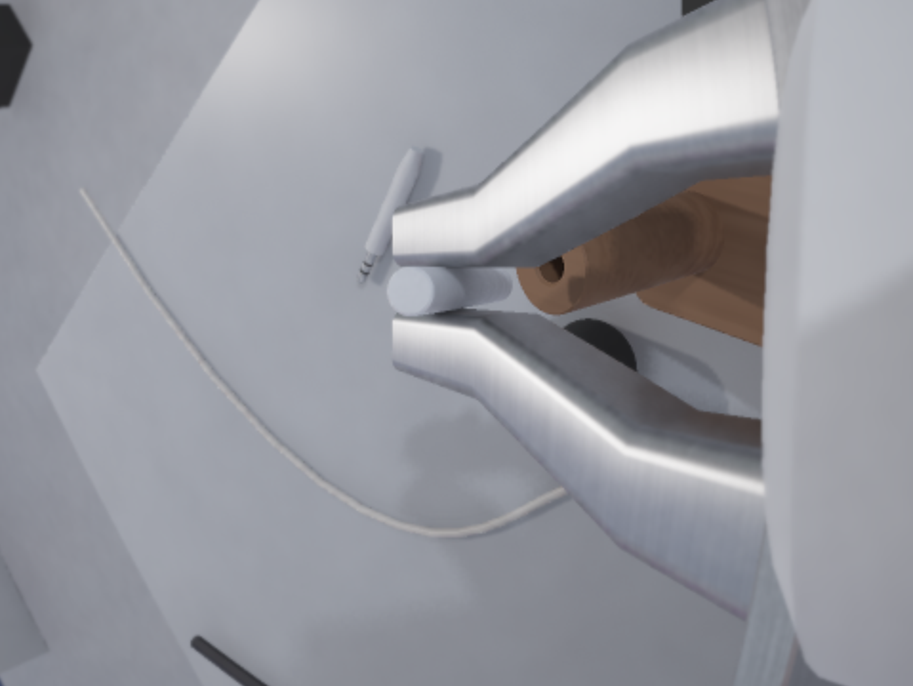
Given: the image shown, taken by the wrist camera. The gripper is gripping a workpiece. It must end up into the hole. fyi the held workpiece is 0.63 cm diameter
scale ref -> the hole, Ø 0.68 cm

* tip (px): x=496, y=284
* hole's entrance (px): x=548, y=265
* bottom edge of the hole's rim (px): x=552, y=283
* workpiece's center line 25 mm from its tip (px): x=462, y=287
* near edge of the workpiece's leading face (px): x=512, y=281
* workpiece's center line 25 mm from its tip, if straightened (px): x=391, y=308
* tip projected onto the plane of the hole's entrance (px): x=537, y=275
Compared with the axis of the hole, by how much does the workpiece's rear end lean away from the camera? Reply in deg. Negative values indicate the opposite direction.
-34
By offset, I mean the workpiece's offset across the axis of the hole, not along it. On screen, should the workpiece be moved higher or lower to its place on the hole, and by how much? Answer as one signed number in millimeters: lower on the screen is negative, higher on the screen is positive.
+1.3 mm
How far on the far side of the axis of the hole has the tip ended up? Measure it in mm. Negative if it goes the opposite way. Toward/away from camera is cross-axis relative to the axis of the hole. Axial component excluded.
3.5
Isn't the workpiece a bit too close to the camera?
No
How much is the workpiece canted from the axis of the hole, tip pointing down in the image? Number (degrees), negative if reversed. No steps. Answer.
2
